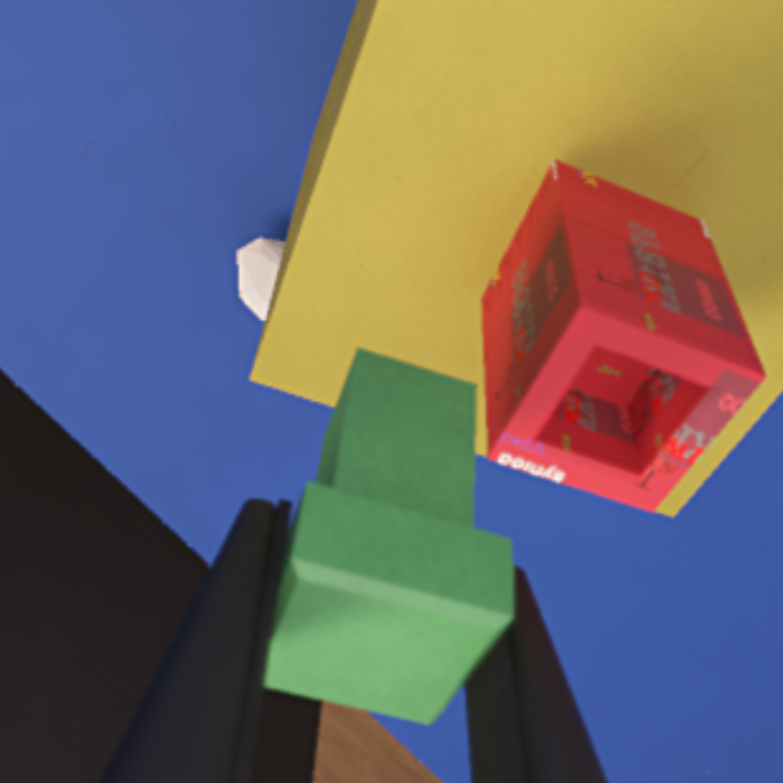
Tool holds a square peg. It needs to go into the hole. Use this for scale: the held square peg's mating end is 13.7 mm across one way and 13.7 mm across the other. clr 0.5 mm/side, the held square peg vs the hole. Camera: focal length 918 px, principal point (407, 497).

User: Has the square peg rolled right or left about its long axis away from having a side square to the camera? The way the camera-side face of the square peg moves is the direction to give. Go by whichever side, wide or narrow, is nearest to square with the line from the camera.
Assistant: Right
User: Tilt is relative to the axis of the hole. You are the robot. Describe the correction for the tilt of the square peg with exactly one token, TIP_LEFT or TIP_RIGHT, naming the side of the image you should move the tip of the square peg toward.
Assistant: TIP_LEFT
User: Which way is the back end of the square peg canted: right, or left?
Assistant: It's canted left.
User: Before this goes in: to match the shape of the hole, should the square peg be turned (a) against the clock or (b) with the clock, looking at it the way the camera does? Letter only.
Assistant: b
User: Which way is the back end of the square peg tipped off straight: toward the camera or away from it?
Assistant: The back end is tipped away from the camera.
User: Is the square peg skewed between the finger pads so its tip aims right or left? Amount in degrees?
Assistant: Right, 1.1 deg
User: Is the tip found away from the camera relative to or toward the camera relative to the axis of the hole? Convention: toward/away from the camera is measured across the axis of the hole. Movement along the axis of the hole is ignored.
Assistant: Toward
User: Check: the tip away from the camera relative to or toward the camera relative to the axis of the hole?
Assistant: Toward
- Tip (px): (398, 410)
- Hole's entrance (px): (620, 419)
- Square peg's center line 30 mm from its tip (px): (372, 630)
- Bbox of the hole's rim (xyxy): [534, 350, 711, 480]
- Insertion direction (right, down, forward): [0.04, -0.70, 0.72]
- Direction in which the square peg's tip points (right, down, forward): [0.07, -0.73, 0.68]
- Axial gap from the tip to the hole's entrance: 2.8 mm
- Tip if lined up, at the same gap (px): (624, 435)
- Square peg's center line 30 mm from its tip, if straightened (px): (384, 621)
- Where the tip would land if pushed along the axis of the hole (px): (399, 394)
